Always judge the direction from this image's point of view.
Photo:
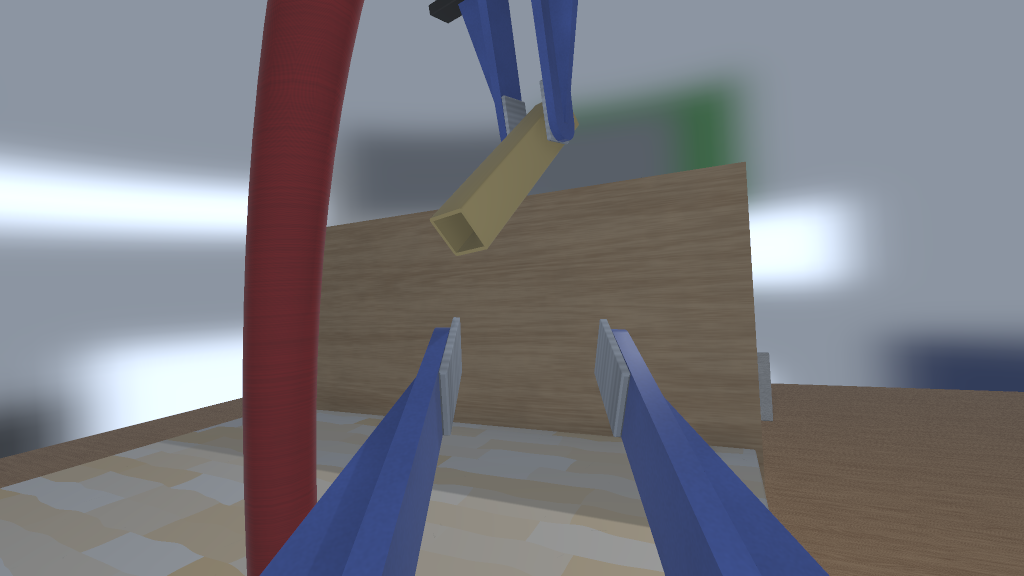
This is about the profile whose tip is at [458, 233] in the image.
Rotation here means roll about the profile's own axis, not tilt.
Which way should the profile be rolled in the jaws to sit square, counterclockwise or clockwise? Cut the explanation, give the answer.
clockwise
